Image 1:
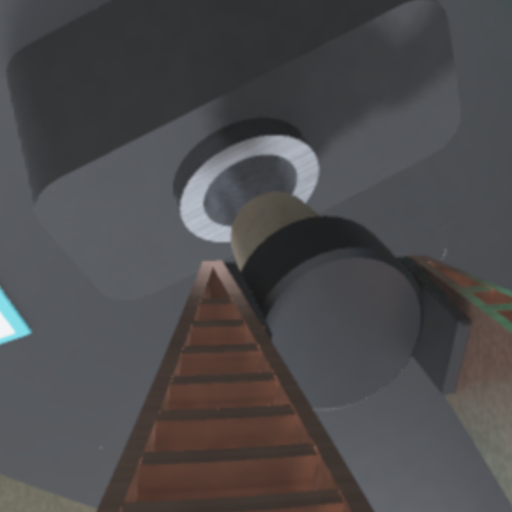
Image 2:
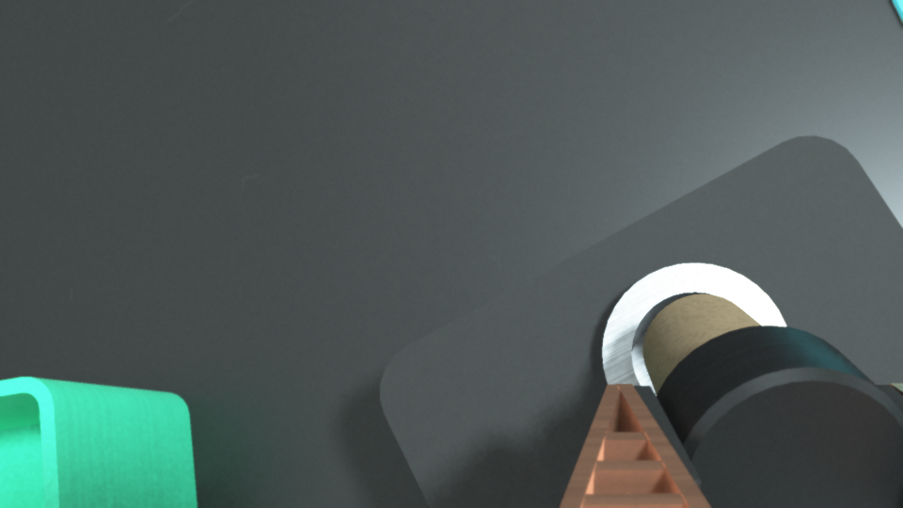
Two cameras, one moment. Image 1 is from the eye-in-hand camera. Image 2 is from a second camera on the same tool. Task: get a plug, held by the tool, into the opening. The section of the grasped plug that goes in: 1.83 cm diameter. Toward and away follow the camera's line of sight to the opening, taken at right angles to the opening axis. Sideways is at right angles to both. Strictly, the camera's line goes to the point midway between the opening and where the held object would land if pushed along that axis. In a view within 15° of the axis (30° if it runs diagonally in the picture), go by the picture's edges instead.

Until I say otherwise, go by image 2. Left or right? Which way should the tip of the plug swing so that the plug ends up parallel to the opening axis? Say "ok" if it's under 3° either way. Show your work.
Tip at [699, 347]
30 mm back along its center line: [770, 446]
If it were straight, that would be at [721, 322]
The difference has a component of 46.0 px right
At about 9.31 px/mm, that's 46.0 / 9.31 = 4.9 mm
Its tail end leans asin(4.9 / 30) = 9° that way, so its tip points left
Answer: right
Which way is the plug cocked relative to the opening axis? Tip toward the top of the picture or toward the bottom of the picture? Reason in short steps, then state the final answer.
Tip at [699, 347]
30 mm back along its center line: [770, 446]
If it were straight, that would be at [721, 322]
The difference has a component of 123.3 px toward the bottom of the picture
At about 9.08 px/mm, that's 123.3 / 9.08 = 13.6 mm
Its tail end leans asin(13.6 / 30) = 27° that way, so its tip points toward the top of the picture
Answer: up
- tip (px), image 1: [273, 233]
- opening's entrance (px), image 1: [251, 192]
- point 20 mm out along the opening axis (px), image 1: [289, 272]
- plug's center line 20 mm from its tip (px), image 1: [304, 279]
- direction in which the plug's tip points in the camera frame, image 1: [-0.02, -0.28, 0.96]
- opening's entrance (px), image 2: [695, 354]
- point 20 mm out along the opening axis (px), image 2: [708, 340]
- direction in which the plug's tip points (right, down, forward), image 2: [-0.02, -0.28, 0.96]
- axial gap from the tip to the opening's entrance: 10.7 mm
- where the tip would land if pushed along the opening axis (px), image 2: [693, 354]
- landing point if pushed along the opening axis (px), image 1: [252, 191]
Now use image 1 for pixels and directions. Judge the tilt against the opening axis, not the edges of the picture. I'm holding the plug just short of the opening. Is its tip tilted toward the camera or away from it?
Away from the camera.
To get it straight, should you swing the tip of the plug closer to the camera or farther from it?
closer
